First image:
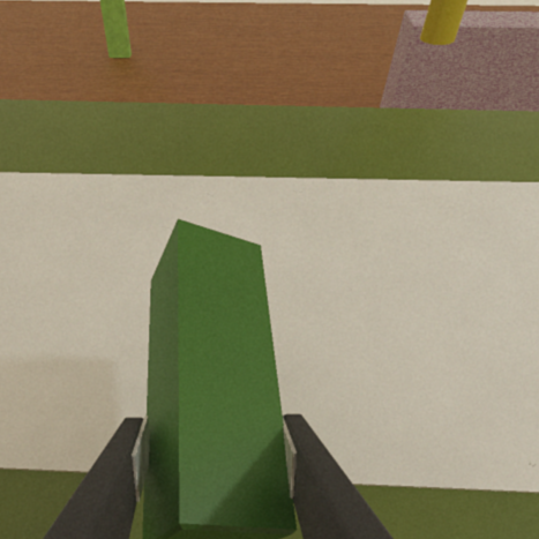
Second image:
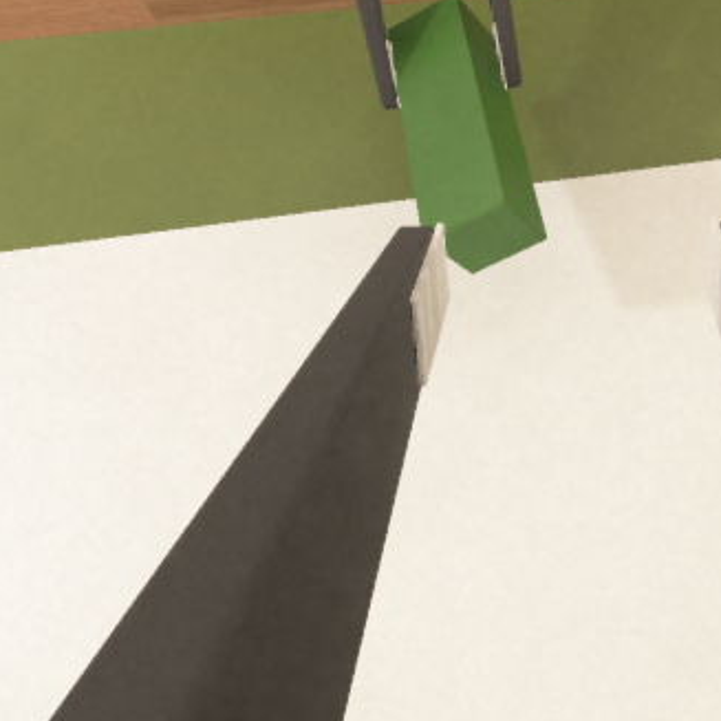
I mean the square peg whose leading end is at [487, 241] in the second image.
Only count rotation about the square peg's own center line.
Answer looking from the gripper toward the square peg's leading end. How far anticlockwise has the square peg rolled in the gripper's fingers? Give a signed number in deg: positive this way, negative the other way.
-24
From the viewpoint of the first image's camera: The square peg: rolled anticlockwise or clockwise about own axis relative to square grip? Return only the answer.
clockwise
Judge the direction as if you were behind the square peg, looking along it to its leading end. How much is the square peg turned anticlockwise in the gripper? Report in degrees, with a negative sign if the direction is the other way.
-24
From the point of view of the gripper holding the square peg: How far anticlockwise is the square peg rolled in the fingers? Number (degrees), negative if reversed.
-24
